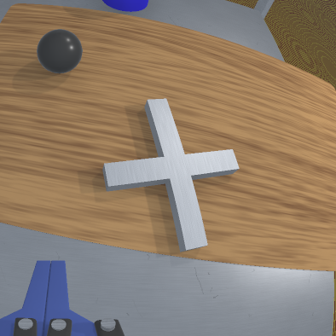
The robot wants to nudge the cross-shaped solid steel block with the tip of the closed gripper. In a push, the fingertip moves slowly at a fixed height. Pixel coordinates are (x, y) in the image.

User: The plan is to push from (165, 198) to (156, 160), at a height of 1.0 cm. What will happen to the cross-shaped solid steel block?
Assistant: It slides, and turns clockwise by about 15° (seen from above).
